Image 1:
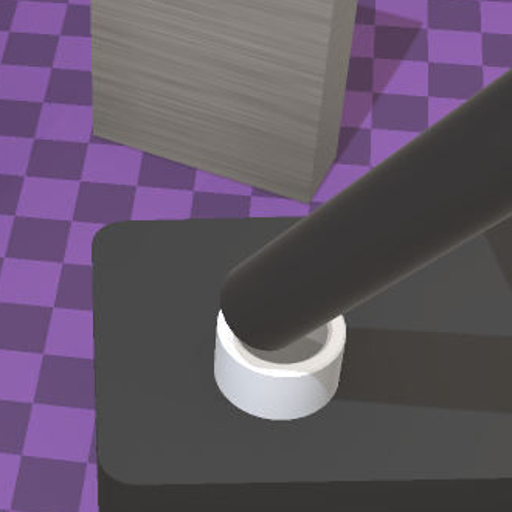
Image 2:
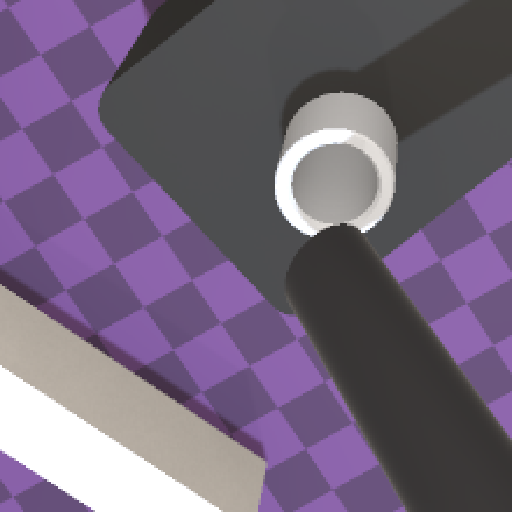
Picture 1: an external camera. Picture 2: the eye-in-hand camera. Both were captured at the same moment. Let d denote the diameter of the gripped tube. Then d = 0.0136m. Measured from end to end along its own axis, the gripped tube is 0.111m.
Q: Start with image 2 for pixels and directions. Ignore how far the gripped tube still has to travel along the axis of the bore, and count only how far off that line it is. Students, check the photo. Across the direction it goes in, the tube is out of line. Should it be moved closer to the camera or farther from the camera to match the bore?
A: Closer
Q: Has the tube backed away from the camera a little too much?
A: Yes
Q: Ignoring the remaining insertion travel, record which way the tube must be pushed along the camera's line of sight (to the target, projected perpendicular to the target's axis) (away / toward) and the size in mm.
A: Toward, 6.1 mm
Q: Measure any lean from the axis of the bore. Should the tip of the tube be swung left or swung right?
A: It should be swung right.
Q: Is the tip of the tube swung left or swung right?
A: It's swung left.
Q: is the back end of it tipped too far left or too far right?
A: right
